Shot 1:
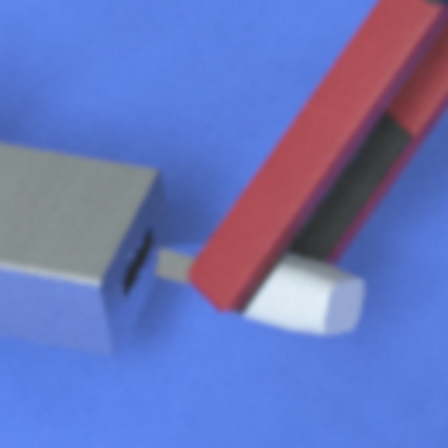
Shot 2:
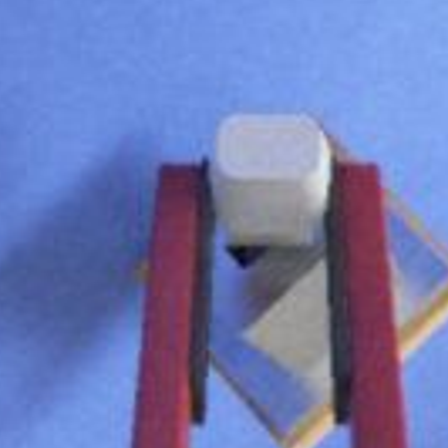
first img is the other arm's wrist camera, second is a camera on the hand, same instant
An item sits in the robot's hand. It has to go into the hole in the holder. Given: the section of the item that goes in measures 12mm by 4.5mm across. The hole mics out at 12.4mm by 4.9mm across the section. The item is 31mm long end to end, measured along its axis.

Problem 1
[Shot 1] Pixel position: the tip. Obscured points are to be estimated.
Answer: (177, 259)

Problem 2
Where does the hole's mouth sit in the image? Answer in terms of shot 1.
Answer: (138, 261)

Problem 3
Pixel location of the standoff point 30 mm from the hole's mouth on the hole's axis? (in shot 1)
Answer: (311, 292)

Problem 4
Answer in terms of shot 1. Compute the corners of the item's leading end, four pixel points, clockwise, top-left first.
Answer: (159, 247), (199, 243), (194, 270), (153, 275)

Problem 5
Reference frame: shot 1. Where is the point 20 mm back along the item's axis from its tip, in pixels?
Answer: (282, 289)

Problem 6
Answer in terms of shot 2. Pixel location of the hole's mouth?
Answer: (264, 230)

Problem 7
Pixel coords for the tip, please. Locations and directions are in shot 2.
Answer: (269, 229)

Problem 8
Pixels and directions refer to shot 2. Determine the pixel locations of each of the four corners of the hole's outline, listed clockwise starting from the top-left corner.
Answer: (222, 248), (284, 190), (306, 213), (243, 271)

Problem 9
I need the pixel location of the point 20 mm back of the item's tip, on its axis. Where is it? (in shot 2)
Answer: (269, 179)

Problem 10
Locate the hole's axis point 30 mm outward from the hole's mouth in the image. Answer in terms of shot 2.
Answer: (212, 169)

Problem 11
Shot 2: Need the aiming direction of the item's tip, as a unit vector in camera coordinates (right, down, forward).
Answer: [0.00, 0.38, 0.92]

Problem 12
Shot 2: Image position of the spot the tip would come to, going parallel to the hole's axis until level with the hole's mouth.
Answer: (280, 242)

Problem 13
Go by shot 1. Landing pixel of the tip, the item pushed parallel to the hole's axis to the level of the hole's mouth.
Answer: (134, 251)

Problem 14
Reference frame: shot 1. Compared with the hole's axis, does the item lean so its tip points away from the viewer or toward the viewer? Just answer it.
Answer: Away

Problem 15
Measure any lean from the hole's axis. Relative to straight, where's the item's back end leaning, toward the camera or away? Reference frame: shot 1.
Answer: It's leaning toward the camera.

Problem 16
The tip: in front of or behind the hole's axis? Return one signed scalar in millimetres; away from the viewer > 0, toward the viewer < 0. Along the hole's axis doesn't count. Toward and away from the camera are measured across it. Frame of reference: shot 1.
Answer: -3

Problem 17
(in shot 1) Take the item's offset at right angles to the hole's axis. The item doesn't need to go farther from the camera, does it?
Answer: Yes, it does.

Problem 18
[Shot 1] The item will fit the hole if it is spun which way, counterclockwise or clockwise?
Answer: counterclockwise

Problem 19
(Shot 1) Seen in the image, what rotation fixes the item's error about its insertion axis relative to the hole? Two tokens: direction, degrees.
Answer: anticlockwise 41

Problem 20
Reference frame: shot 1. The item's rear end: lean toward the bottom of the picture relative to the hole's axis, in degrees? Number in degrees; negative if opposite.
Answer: 5

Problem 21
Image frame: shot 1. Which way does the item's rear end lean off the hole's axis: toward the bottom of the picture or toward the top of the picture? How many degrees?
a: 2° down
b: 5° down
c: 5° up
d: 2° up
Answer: b
